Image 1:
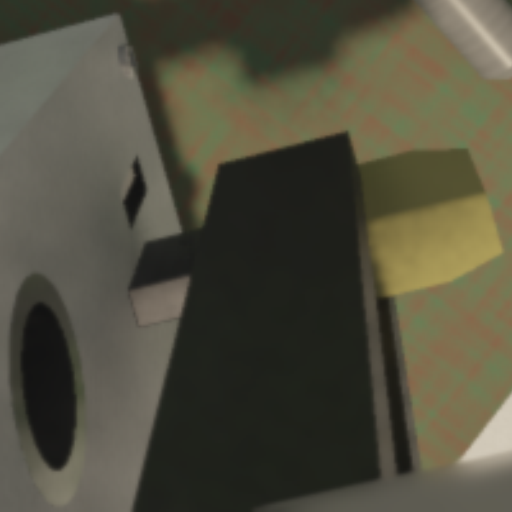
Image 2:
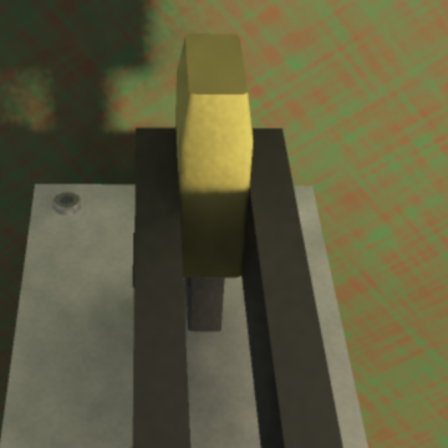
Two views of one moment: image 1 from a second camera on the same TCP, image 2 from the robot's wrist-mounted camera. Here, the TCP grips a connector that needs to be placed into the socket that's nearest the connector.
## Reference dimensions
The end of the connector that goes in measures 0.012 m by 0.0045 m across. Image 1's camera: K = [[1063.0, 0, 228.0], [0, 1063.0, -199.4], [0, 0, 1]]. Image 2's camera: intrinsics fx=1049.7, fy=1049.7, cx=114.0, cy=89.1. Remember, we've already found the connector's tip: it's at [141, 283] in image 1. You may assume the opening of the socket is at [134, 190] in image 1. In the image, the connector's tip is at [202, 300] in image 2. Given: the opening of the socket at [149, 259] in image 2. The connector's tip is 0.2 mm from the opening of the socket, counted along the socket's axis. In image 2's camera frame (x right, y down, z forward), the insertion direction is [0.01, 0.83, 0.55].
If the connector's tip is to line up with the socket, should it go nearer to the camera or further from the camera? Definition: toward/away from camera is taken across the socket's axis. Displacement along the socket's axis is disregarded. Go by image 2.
Further
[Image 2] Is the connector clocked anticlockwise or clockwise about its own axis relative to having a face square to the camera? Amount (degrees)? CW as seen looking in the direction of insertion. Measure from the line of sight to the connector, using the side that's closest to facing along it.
Anticlockwise, 5 degrees
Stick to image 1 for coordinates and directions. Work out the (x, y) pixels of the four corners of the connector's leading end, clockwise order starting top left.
[144, 241], [154, 277], [137, 329], [126, 289]
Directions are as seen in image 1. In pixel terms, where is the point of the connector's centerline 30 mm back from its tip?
[399, 218]
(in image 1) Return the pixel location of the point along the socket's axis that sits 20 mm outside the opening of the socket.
[294, 149]
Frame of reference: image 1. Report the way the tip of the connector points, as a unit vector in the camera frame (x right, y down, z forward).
[-0.96, 0.27, 0.08]
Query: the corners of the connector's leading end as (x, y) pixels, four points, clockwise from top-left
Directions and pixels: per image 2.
[185, 270], [216, 271], [221, 332], [188, 332]
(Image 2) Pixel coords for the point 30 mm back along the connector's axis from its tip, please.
[211, 127]
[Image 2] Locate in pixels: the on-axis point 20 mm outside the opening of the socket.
[150, 150]
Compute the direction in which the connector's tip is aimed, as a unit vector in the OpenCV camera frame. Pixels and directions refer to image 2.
[0.01, 0.83, 0.55]
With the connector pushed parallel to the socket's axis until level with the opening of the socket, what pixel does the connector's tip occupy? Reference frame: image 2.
[202, 301]
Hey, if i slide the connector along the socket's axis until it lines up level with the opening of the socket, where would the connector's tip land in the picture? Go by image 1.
[139, 283]
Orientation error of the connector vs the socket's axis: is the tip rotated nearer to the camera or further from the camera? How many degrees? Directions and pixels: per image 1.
0 degrees
